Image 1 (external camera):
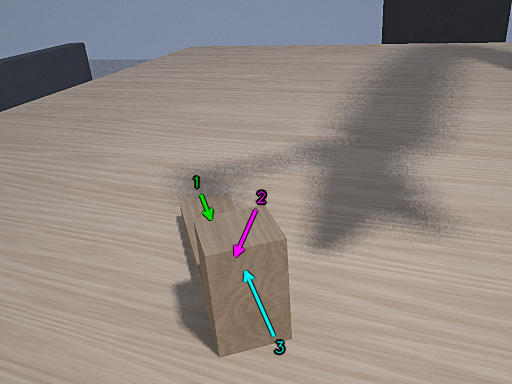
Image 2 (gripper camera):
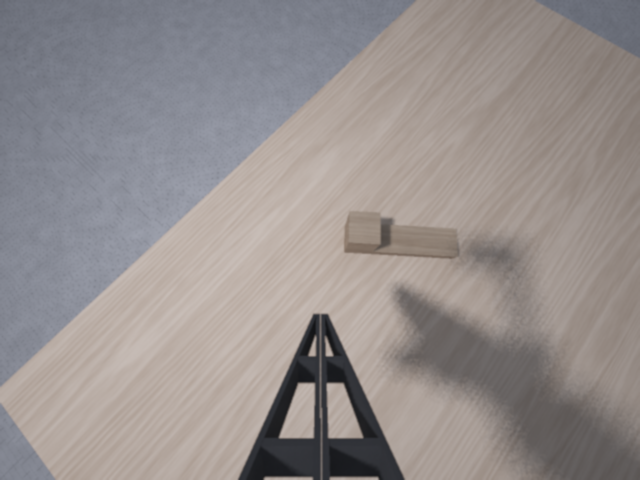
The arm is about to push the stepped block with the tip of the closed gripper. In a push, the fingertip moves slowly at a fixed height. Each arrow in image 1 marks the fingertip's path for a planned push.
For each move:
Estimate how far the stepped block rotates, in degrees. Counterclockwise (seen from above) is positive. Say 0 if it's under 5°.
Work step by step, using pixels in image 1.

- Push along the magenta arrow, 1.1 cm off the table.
Center of mass: [230, 260]
Path: [255, 210] to [235, 255]
Looking along the push, its line passes 0.1 cm right of the center of mass.
The fingertip meets that side 62° from head-on, so it slides along it, and the force ends up right of the center of mass.
That turns it counterclockwise.
Answer: 15
